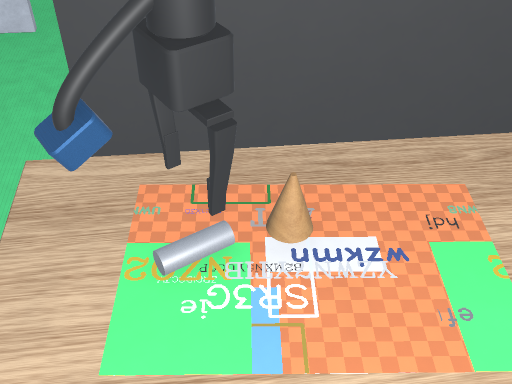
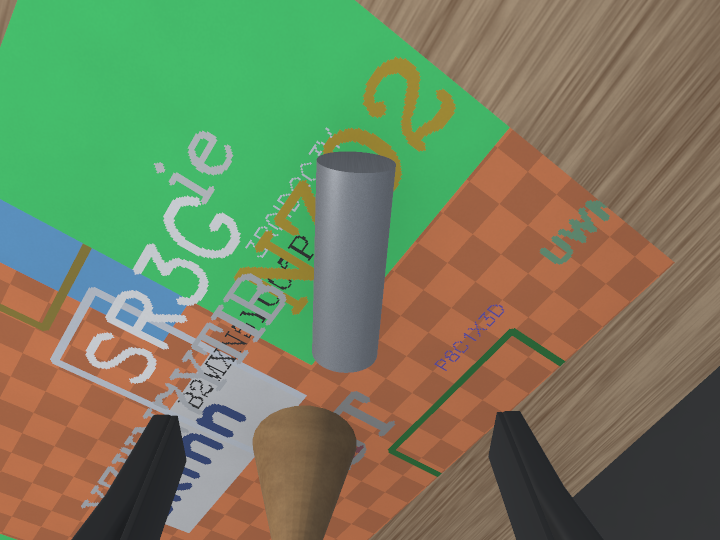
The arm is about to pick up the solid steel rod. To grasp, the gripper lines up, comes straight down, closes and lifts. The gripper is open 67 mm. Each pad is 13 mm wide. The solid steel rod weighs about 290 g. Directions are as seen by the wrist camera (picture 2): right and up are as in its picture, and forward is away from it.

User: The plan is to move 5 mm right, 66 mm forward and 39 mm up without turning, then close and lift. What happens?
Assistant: It's held firmly, and lifts cleanly.

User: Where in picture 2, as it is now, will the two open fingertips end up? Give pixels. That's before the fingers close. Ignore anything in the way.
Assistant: (266, 260) and (457, 261)
